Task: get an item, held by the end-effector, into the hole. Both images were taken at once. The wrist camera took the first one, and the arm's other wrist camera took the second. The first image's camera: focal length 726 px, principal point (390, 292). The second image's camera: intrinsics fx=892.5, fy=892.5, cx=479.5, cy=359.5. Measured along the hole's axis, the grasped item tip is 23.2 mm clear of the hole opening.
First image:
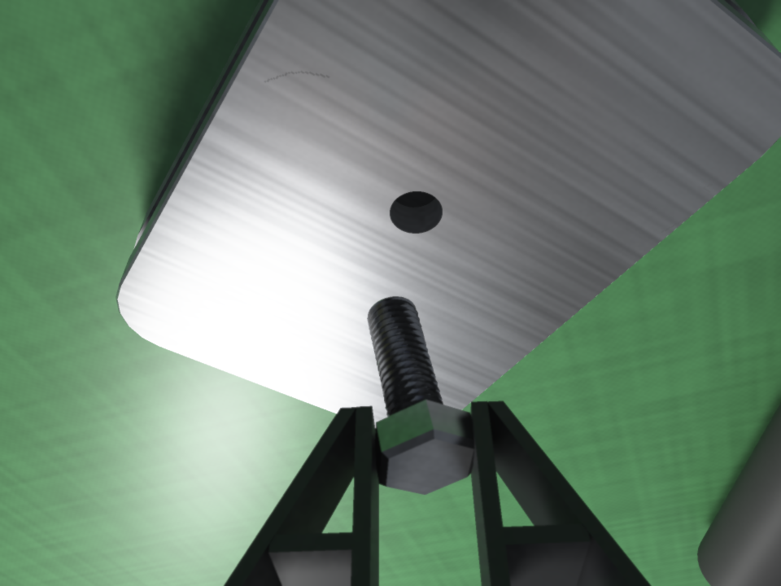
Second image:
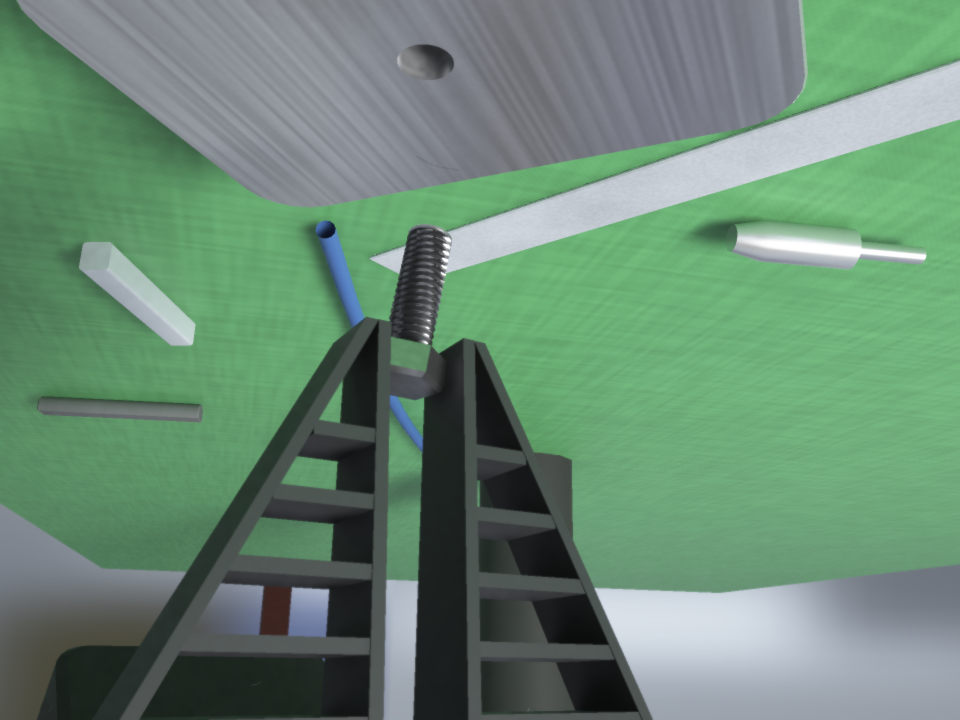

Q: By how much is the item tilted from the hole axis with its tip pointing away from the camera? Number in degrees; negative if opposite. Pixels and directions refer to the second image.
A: 4
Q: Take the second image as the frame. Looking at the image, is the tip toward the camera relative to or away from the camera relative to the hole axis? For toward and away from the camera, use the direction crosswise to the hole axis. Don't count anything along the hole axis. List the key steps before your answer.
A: The second image: tip at (430, 235), hole at (425, 62)
The first image: tip at (391, 313), hole at (416, 212)
Let g be the gap along the axis, d the offset away from the second image's camera, and s the offset to the right in the second image
s ≈ 1.6 mm
In the second image it looks 21.3 mm out along the axis: 0.8 g + 0.6 d = 21.3
In the first image it looks 11.5 mm out along the axis: 0.61 g - 0.71 d + 0.36 s = 11.5
Solving: g = 23.2 mm, d = 4.6 mm
Answer: Away
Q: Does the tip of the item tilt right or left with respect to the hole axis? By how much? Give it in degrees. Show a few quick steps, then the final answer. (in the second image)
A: Tip at (430, 235)
20 mm back along its center line: (401, 375)
If it were straight, that would be at (424, 382)
The difference has a component of 23.6 px left
At about 8.2 px/mm, that's 23.6 / 8.2 = 2.9 mm
Its back end leans asin(2.9 / 20) = 8° that way, so its tip points right
Answer: Right, 8°
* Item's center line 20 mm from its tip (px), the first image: (426, 457)
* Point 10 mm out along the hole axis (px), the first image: (418, 259)
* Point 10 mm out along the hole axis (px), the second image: (422, 127)
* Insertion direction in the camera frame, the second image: [0.02, -0.95, 0.32]
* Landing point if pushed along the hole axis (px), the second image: (436, 84)
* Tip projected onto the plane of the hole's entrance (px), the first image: (390, 195)
